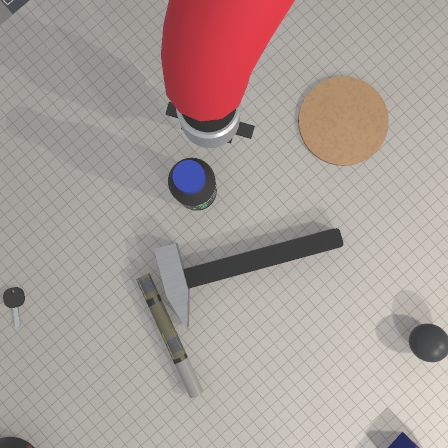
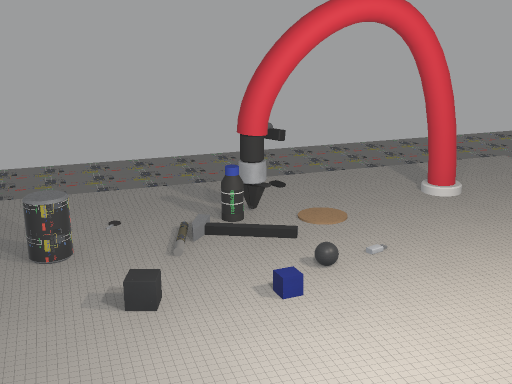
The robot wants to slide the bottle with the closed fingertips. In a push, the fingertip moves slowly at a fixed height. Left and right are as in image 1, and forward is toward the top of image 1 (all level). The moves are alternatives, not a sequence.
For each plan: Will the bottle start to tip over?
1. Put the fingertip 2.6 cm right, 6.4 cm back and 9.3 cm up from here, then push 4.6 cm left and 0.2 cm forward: Yes.
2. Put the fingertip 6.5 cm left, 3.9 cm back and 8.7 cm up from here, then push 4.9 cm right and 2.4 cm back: Yes.
